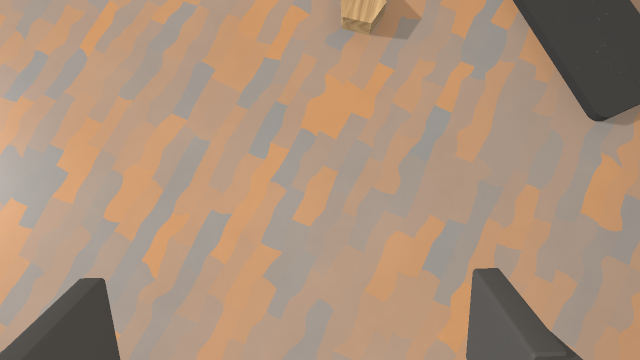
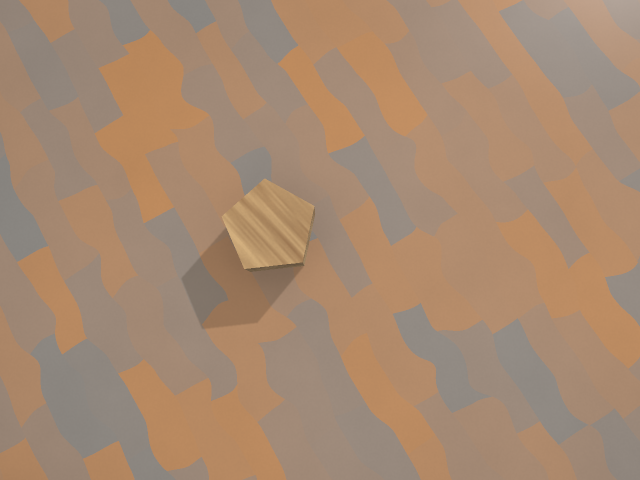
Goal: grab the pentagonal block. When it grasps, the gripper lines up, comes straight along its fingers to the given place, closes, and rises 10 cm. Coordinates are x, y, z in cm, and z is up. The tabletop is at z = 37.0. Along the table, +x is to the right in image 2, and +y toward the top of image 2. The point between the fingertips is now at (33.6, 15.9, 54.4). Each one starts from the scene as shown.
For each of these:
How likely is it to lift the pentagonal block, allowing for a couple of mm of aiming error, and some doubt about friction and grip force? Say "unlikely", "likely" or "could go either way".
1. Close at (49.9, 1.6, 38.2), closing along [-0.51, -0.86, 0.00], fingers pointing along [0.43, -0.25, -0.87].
likely
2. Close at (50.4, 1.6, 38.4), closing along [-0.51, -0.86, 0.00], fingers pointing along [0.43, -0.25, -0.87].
likely
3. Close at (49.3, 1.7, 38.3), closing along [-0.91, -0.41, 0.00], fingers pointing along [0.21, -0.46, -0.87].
likely
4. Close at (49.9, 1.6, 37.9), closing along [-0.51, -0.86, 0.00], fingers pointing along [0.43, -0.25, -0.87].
likely
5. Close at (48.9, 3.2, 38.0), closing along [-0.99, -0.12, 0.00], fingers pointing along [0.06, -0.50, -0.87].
could go either way
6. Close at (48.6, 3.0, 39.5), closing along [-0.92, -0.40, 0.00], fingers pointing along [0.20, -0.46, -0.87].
unlikely
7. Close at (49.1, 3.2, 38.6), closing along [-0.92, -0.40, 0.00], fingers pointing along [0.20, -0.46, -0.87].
unlikely
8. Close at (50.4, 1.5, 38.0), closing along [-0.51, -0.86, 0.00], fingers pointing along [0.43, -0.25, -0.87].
likely
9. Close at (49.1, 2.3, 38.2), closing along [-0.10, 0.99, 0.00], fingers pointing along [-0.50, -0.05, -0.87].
likely
